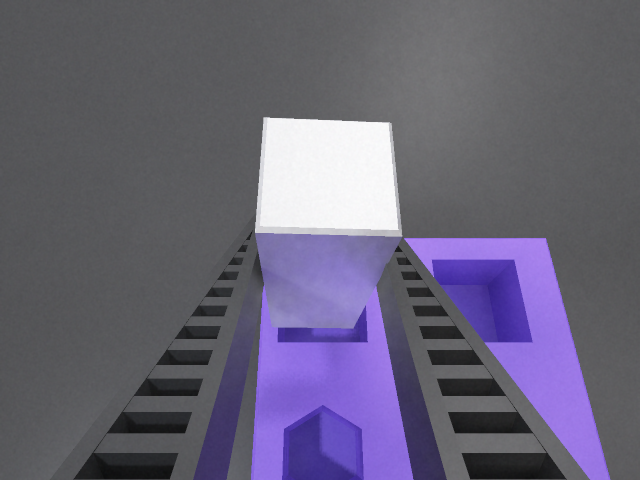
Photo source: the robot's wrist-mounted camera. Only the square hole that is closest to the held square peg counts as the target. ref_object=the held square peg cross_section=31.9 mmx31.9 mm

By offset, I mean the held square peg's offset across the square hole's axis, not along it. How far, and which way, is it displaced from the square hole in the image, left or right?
3.9 mm left
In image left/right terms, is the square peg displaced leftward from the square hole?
Yes
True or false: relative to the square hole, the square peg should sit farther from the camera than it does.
False
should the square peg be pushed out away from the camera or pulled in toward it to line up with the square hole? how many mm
pulled in toward the camera, 2.1 mm
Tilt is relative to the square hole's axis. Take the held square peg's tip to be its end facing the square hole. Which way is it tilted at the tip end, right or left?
left
